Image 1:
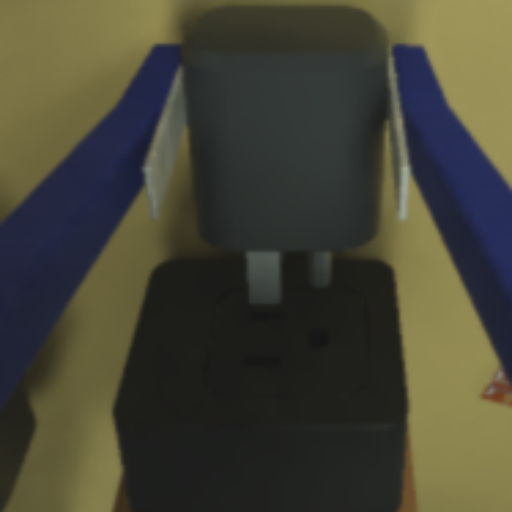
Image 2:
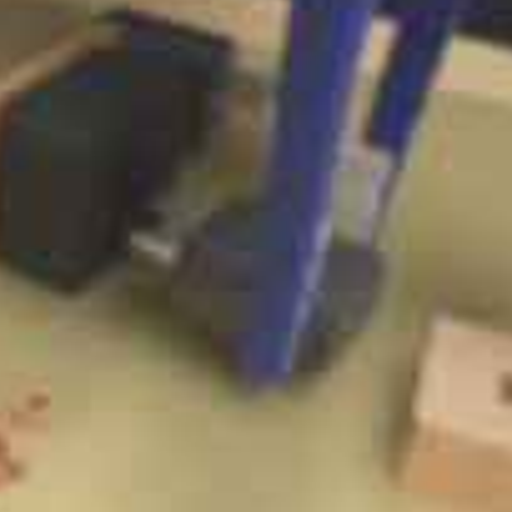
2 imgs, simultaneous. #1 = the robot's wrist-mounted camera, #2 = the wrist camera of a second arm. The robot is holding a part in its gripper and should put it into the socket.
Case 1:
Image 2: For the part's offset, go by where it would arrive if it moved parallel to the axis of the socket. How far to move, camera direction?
4.6 mm toward the camera.

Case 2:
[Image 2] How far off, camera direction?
4.6 mm too far from the camera.

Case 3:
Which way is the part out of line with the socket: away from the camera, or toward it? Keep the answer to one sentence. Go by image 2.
It is out of line away from the camera.

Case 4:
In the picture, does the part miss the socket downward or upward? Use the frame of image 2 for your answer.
It misses downward in the picture.

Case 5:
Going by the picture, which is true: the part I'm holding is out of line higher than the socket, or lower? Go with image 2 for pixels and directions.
lower

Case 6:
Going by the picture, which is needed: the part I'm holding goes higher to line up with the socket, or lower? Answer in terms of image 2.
higher
